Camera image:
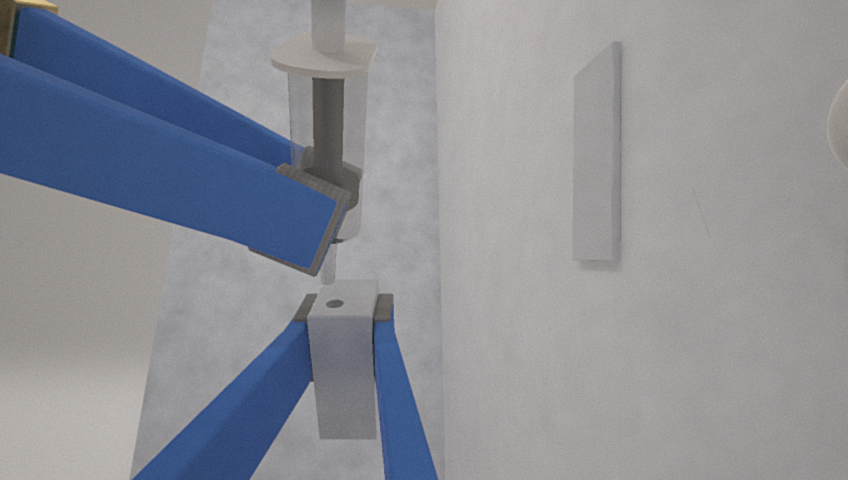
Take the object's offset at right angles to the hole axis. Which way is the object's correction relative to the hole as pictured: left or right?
Right

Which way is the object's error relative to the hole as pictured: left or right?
Left

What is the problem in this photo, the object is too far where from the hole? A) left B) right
A

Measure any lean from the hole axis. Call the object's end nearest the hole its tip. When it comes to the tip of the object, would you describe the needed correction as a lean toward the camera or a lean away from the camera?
Toward

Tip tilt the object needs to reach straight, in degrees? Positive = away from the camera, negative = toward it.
-14°

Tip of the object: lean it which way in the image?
Right

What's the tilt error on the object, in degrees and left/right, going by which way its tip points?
4° left

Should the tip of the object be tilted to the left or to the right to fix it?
The tip should be tilted to the right.
